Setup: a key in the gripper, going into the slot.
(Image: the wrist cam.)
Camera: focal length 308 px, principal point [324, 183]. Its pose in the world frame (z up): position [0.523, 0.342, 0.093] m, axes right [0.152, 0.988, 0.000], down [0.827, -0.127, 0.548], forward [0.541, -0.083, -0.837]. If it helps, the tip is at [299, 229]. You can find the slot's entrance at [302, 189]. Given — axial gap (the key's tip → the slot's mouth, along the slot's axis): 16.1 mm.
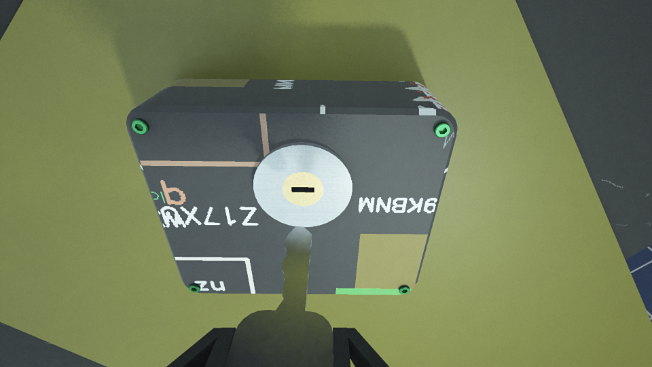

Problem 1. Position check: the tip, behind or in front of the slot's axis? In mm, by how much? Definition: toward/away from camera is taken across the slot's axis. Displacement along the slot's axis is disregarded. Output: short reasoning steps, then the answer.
Tip at [299, 229], slot at [302, 189]
Gap along the axis ≈ 16.1 mm
Pushed straight in, it lands at [303, 195]
Its miss has a component of 5.5 px away from the viewer
Scale that way ≈ 2.58 px/mm
Offset = 5.5 / 2.58 = 2.1 mm
=> Behind, 2.1 mm
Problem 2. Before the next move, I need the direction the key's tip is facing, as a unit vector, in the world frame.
[0.01, 0.03, -1.00]
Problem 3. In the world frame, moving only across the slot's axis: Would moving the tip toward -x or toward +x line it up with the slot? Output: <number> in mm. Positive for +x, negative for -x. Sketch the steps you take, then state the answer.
Move to the right ≈ -0.3 mm, along [0.27, 0.96, 0.00]
Move away from the viewer ≈ -2.1 mm, along [0.96, -0.27, 0.00]
x: -0.3 × 0.27 + -2.1 × 0.96 = -2.1 mm
=> -2.1
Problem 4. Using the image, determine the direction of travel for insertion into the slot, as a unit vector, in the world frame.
[0.00, 0.00, -1.00]
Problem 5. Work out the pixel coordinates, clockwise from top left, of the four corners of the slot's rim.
[291, 186], [314, 187], [314, 192], [291, 192]
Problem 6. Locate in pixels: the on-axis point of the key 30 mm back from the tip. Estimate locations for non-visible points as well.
[285, 331]
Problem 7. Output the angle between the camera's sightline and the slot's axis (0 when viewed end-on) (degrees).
35°
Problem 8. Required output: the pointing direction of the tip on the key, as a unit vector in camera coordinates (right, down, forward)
[0.03, -0.54, 0.84]
